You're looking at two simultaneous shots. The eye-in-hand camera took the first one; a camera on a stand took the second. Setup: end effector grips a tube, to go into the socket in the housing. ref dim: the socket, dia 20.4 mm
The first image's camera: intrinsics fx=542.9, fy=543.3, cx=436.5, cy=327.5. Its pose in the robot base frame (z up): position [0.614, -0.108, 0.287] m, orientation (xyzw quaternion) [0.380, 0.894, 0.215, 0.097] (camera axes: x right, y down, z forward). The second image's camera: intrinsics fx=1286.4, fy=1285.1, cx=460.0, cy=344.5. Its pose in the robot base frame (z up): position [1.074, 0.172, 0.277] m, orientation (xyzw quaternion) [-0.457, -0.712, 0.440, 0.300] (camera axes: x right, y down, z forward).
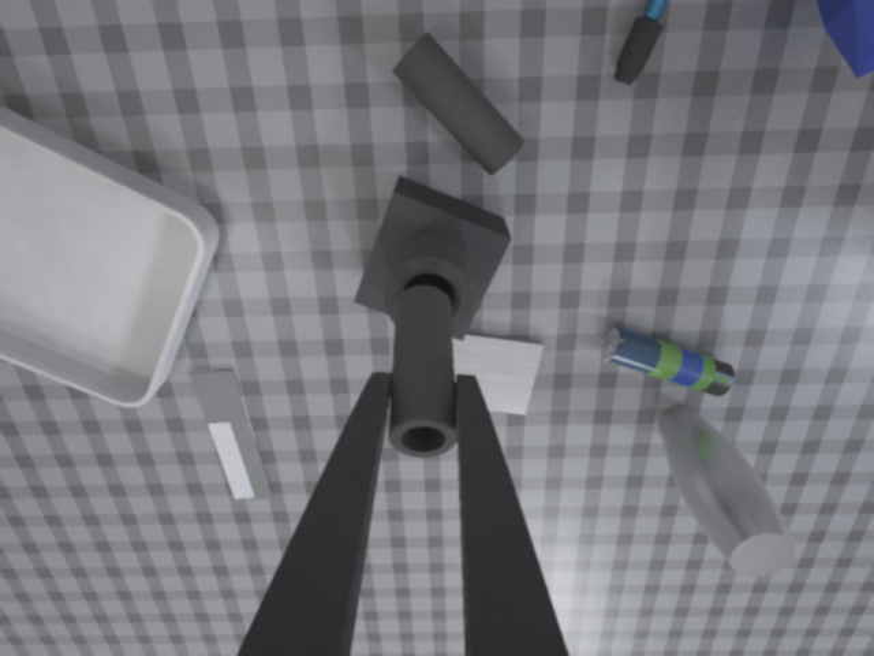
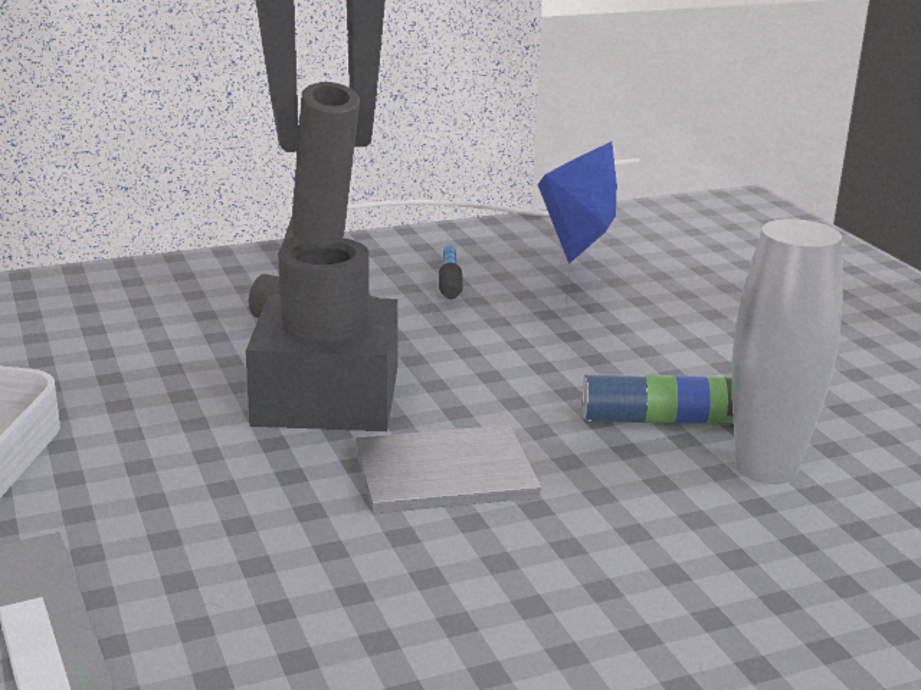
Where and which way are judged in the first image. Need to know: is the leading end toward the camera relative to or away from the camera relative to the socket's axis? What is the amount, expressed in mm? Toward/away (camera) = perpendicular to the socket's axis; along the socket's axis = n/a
toward, 1 mm
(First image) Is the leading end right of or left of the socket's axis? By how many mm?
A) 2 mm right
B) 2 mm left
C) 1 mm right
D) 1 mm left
B
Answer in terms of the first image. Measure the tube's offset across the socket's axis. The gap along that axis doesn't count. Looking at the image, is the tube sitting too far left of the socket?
Yes
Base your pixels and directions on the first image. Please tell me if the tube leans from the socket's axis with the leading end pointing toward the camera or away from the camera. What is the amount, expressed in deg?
toward, 17°
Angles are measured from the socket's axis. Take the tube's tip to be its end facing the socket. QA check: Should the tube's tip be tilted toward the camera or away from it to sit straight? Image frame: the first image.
The tip should be tilted 17° away from the camera.
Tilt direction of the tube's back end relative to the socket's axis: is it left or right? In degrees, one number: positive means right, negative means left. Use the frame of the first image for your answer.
+3
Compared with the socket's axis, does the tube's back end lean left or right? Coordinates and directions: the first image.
right
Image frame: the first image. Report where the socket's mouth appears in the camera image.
(428, 300)
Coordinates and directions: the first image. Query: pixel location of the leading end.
(423, 306)
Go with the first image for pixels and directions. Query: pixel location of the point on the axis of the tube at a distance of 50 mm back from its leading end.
(423, 419)
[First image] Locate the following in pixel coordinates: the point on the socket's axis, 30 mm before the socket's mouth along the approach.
(426, 337)
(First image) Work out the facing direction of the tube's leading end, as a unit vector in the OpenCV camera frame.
[-0.02, -0.70, 0.72]
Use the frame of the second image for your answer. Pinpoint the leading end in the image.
(317, 229)
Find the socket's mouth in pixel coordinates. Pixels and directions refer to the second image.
(323, 252)
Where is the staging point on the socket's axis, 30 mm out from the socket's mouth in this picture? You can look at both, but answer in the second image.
(321, 176)
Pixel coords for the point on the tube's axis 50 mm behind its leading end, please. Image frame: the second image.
(329, 114)
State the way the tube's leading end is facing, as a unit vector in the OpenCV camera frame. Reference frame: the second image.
[-0.15, 0.75, 0.65]
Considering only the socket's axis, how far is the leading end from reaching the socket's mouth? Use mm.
9 mm
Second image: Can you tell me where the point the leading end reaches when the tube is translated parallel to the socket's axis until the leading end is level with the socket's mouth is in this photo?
(318, 251)
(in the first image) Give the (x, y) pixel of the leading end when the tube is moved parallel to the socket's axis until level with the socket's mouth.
(424, 296)
